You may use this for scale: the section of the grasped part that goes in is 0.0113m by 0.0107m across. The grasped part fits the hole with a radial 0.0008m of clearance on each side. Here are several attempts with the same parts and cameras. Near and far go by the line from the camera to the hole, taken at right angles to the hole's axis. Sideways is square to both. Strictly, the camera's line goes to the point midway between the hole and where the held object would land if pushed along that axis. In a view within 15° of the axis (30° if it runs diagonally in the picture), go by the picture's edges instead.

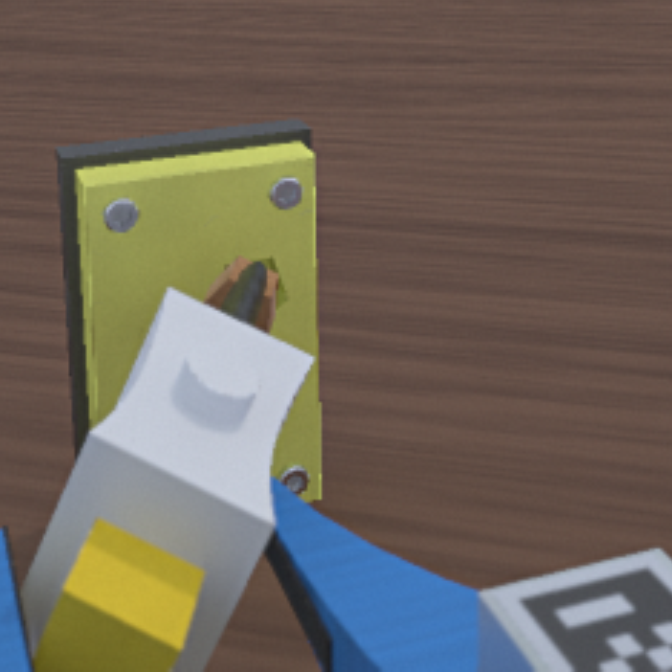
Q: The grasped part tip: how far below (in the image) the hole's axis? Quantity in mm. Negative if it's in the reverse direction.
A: -3
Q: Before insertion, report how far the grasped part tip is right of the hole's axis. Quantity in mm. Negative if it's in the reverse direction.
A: -2
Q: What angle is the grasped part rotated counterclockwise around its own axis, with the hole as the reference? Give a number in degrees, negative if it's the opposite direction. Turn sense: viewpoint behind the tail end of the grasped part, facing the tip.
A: -24
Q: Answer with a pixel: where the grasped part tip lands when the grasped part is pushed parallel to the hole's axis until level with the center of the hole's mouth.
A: [238, 276]

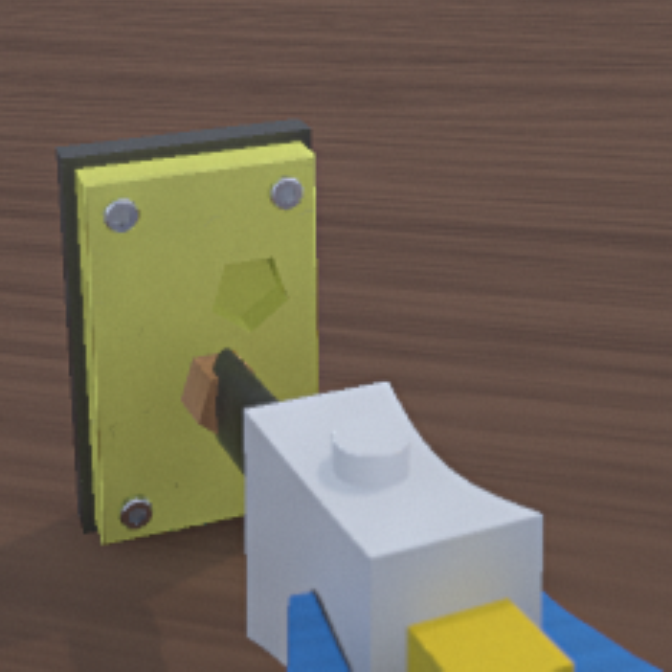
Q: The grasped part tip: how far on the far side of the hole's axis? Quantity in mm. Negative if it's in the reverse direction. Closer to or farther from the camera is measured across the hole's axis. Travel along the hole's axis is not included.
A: +5
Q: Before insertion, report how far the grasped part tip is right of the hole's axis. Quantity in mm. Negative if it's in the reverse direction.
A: -13
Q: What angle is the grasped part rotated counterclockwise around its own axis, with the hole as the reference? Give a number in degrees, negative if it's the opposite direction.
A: -2
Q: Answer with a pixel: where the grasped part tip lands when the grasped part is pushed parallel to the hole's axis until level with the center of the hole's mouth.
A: [202, 362]

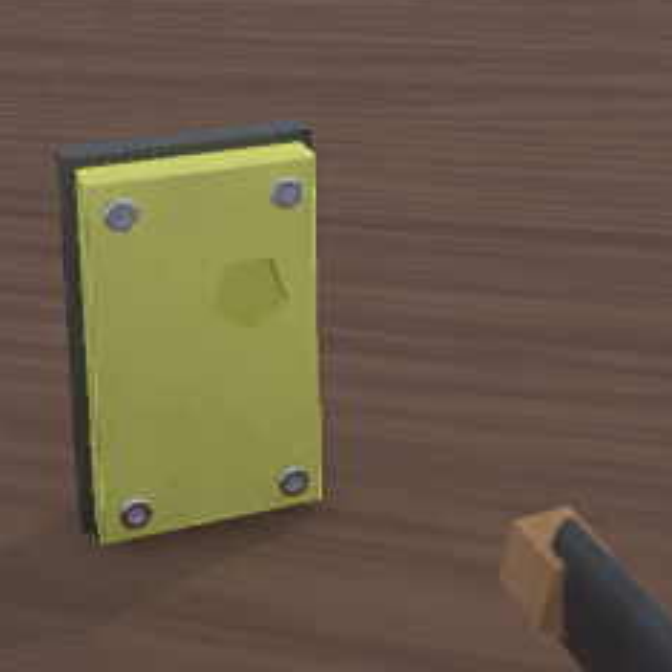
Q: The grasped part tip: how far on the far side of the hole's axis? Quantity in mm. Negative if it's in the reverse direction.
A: +11
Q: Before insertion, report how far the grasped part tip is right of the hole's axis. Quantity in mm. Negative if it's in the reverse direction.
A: +9
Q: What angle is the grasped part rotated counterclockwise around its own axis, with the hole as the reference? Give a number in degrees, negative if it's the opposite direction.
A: +2
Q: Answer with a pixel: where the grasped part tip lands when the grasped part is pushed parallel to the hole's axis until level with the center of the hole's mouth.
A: [326, 303]

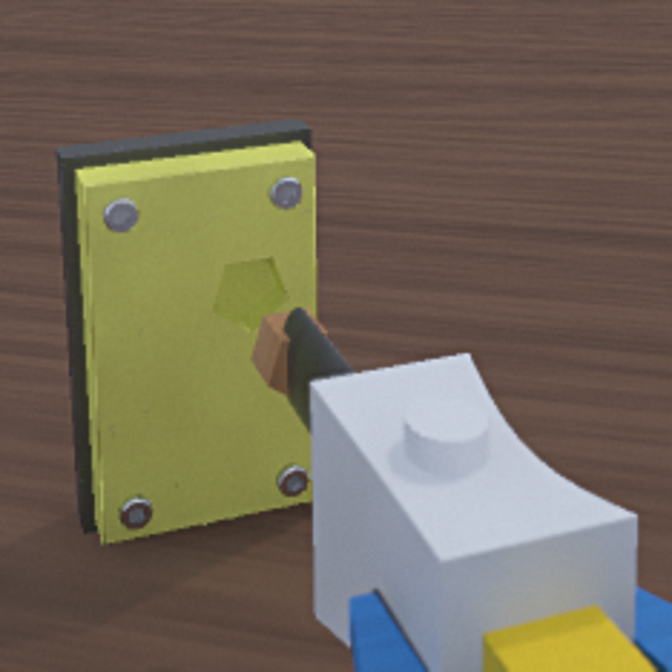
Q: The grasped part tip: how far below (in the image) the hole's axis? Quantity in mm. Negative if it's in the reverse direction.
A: 0
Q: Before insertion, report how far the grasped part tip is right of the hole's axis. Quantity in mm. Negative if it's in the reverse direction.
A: 0
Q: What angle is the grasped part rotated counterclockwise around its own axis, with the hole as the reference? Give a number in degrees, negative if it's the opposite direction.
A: 0
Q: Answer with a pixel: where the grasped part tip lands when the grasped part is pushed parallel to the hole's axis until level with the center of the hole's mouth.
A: [250, 293]

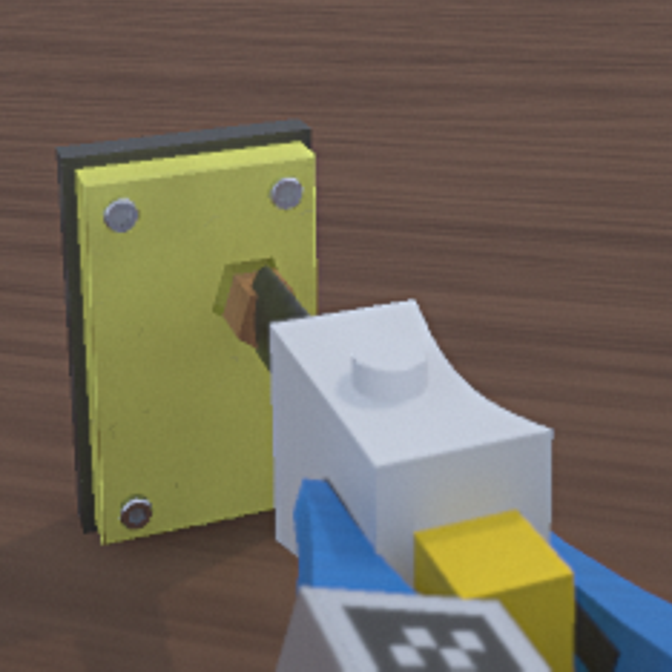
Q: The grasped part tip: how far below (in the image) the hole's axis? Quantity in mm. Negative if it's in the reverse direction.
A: 0
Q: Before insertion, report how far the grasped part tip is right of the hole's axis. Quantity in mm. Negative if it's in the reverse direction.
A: 0
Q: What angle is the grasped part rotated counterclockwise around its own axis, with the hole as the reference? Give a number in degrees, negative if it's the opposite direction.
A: 0
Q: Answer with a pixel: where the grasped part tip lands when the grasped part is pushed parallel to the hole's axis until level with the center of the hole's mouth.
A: [250, 292]

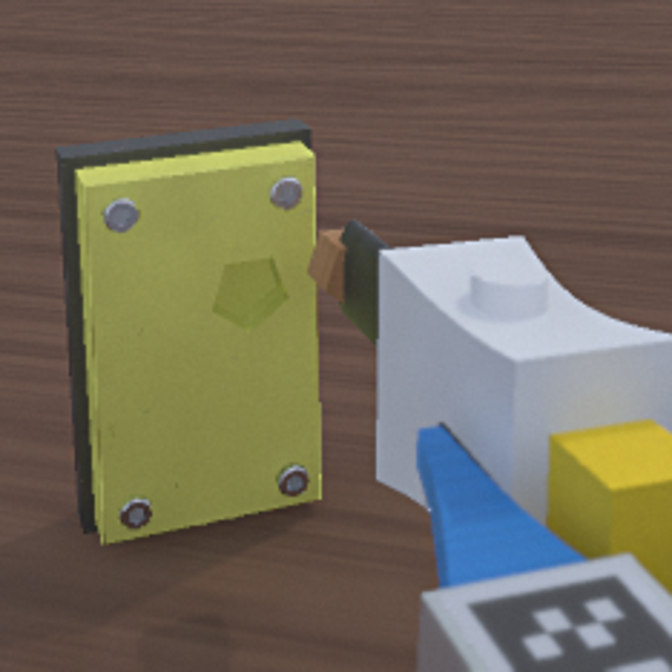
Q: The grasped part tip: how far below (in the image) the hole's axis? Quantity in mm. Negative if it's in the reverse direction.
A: -8
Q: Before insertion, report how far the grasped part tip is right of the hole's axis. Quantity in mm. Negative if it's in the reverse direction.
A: +13
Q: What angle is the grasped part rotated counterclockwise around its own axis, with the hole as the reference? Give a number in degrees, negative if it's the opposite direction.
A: -3
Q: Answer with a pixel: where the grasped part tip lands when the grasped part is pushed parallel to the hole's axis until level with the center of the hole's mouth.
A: [322, 240]

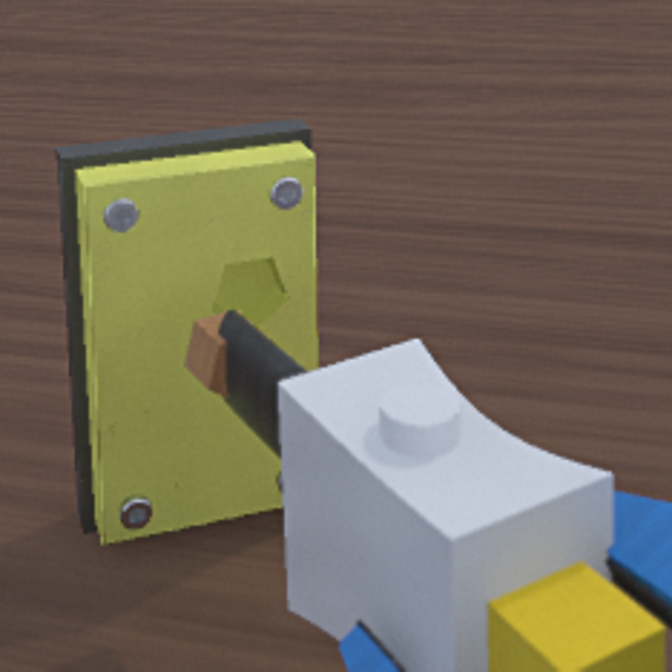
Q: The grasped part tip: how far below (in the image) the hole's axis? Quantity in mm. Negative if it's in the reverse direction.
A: +2
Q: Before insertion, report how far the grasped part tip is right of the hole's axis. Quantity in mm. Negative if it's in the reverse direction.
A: -9
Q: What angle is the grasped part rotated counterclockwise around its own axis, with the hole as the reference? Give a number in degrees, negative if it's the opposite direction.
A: +1
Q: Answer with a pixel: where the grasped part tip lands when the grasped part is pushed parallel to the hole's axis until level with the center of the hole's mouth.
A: [195, 310]

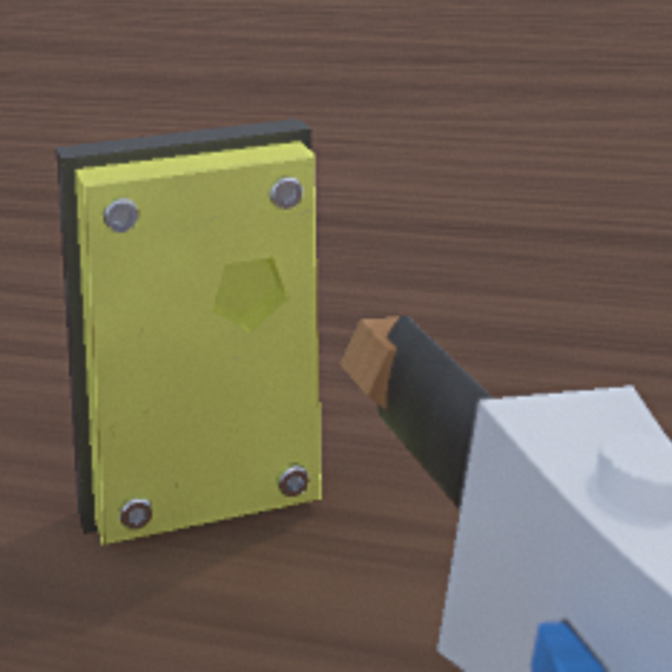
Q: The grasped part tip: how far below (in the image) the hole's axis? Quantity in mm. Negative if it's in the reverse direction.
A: -4
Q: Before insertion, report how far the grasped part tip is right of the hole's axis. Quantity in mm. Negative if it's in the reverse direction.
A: +9
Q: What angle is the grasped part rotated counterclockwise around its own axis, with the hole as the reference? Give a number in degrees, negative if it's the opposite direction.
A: -8
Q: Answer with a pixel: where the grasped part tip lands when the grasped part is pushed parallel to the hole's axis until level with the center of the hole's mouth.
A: [302, 265]
